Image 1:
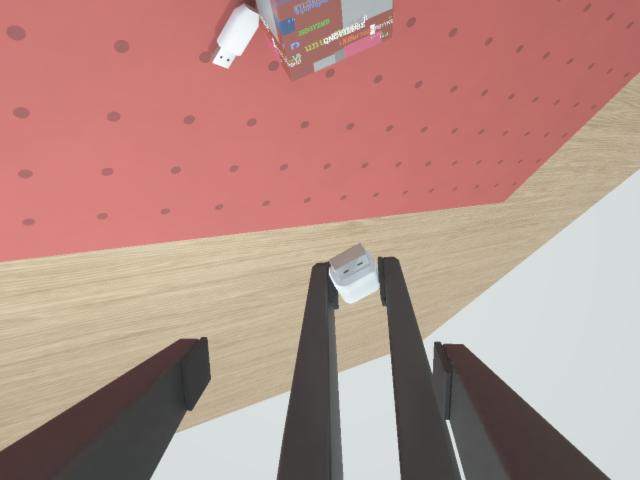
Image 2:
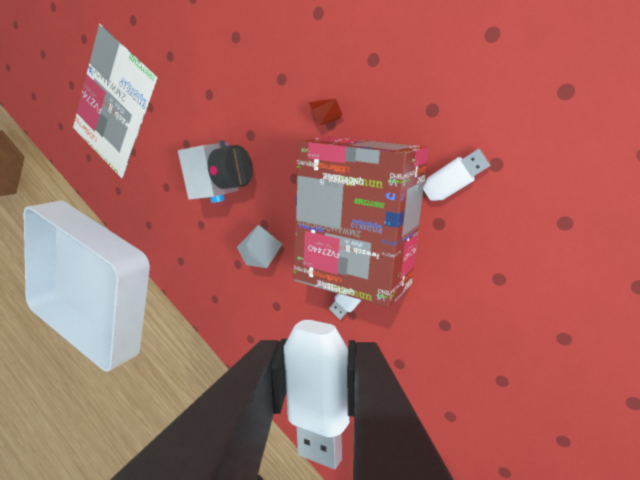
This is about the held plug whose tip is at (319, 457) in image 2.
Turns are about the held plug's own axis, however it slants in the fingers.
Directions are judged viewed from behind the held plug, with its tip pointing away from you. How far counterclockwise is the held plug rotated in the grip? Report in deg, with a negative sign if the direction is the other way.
-25.0
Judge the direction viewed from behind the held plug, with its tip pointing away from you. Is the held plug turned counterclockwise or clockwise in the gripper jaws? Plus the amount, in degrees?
clockwise, 25.0°
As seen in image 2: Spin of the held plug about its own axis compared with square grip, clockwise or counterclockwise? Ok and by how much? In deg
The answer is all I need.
clockwise, 25.0°
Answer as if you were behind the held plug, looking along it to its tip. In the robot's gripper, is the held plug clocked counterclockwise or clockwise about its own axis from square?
clockwise
